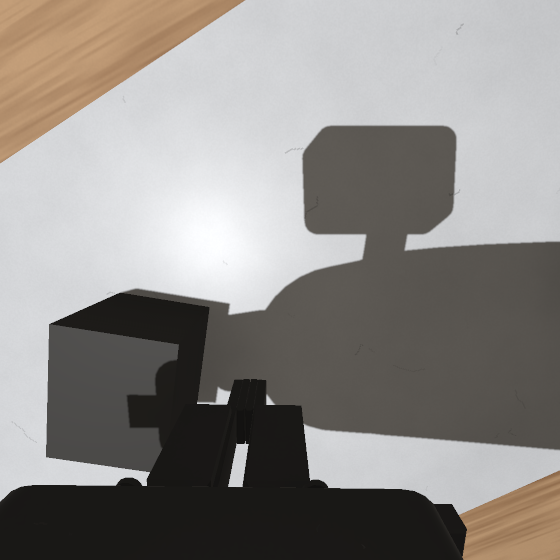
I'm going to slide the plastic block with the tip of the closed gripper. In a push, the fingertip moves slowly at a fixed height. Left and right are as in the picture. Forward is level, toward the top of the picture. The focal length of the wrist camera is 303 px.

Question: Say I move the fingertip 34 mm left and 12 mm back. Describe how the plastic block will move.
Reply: It slides, and turns clockwise by about 20° (seen from above).

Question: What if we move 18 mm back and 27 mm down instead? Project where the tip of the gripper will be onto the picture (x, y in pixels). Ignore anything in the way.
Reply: (256, 396)

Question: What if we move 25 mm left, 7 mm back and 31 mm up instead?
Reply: (145, 483)

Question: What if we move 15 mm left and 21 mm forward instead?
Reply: (205, 339)
